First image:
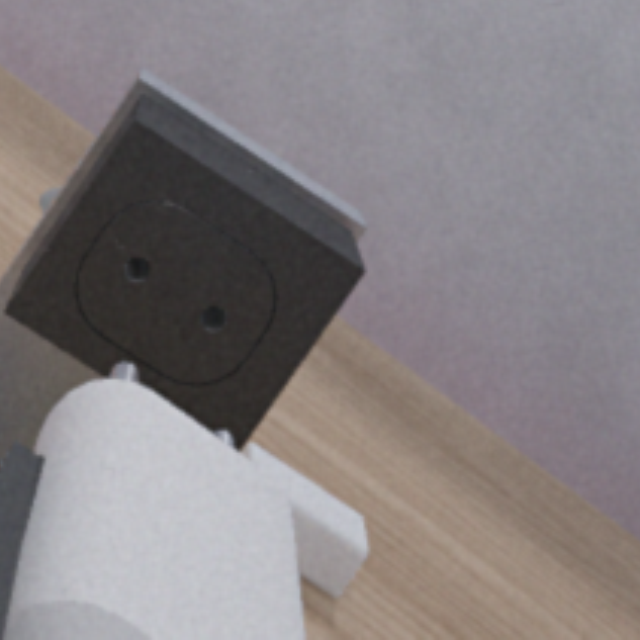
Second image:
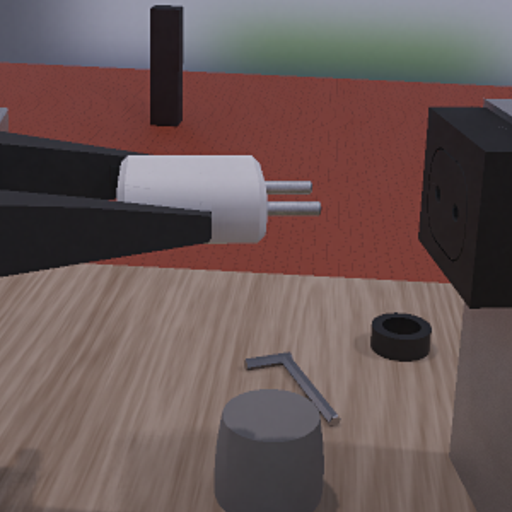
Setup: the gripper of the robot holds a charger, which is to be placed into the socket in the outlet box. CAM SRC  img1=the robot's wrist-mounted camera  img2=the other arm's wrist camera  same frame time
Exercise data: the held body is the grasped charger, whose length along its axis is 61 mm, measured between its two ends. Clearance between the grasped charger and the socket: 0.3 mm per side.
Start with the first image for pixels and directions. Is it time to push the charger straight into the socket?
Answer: Not yet. Twist the charger 2° counterclockwise, as seen from its back end. Shift the charger 1.0 mm left and 1.9 mm away from the camera. Then slide it straight in.

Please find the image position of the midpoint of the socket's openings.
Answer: (175, 293)

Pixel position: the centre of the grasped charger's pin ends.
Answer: (172, 408)

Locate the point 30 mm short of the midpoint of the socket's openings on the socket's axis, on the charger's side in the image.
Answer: (169, 373)

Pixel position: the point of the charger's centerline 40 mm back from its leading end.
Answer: (155, 602)

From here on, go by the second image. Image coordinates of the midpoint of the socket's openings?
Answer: (446, 203)

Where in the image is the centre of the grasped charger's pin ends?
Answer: (315, 197)

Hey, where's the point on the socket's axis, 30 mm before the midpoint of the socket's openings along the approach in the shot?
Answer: (355, 203)

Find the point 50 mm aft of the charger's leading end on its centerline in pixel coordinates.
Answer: (157, 198)

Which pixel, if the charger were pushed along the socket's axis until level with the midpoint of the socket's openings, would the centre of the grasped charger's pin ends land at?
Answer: (446, 197)

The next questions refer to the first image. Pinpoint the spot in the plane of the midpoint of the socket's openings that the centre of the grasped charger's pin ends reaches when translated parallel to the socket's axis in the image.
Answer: (181, 285)

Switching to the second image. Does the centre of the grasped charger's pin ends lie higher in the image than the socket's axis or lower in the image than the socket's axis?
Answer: Higher

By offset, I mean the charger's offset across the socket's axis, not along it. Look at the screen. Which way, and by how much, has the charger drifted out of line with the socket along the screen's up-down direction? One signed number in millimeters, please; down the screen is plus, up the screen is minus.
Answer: -2.0 mm

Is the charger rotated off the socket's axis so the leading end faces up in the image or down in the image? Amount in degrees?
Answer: 0°
